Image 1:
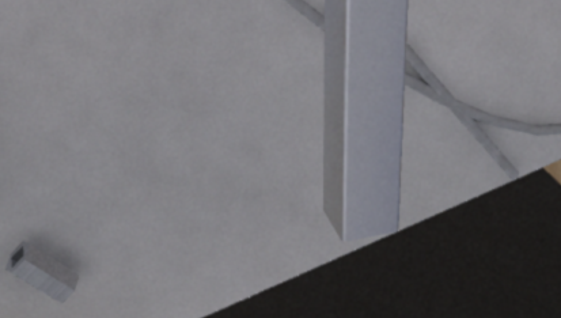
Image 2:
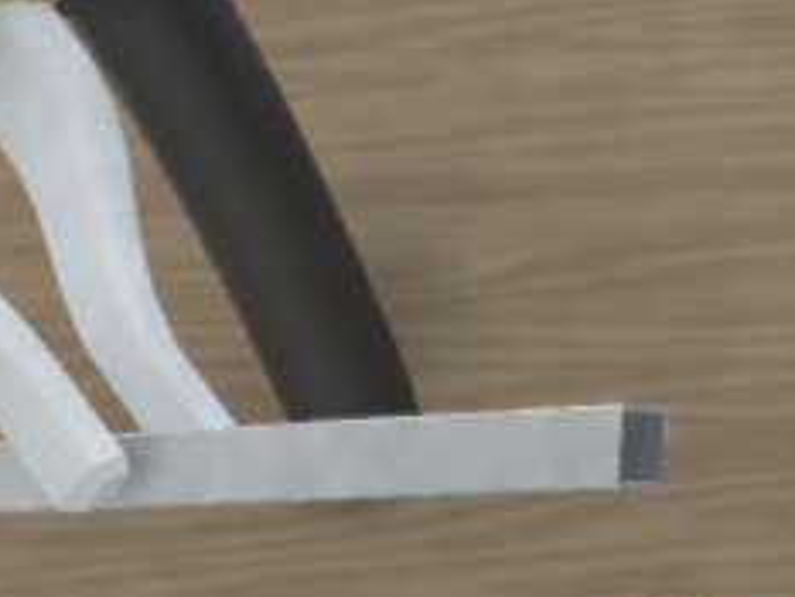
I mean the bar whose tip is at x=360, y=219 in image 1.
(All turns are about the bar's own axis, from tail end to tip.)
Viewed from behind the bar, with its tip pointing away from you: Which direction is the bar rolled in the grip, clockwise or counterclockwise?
counterclockwise

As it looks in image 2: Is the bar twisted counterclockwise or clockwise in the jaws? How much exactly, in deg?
clockwise, 17°

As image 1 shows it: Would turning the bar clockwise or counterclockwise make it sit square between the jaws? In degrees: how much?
clockwise, 17°

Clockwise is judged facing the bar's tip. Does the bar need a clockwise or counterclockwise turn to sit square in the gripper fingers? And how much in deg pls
counterclockwise, 17°
